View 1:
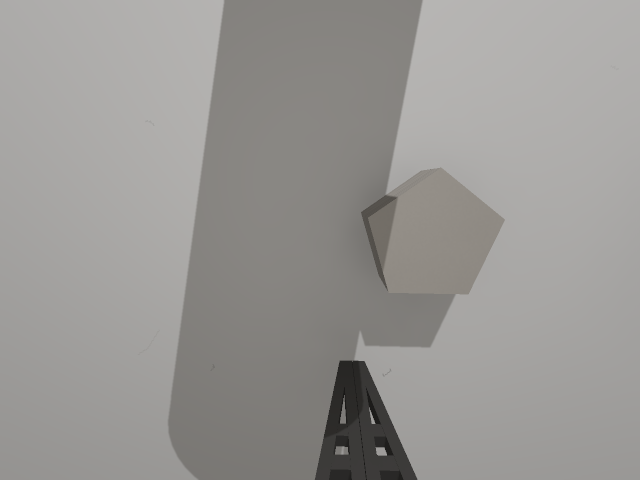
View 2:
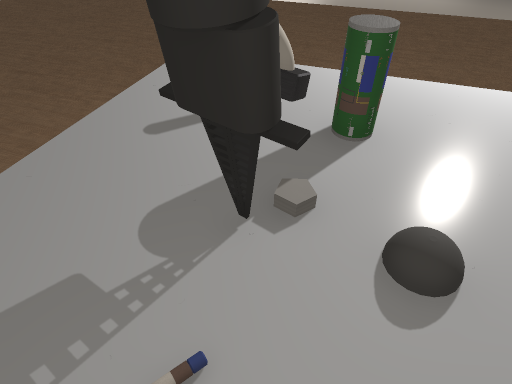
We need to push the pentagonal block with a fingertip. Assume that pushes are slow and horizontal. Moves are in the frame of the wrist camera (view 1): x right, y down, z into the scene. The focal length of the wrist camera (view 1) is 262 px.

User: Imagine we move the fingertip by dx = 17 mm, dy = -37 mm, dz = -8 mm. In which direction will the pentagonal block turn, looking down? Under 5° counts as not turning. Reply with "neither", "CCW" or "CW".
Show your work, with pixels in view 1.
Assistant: The push goes from (351, 365) to (403, 270).
In view 1, it goes mostly up.
The center of mass is at (424, 235).
The push's line passes through the center of mass.
Pushing up, through the center of mass, slides it with almost no turn.
Answer: neither

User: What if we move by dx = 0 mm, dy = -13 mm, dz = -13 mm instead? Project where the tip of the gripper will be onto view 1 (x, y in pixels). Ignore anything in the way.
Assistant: (356, 344)

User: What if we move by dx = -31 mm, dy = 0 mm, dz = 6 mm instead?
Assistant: (273, 357)

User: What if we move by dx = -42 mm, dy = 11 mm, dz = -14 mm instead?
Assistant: (231, 418)

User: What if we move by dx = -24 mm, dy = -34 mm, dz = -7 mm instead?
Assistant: (285, 278)
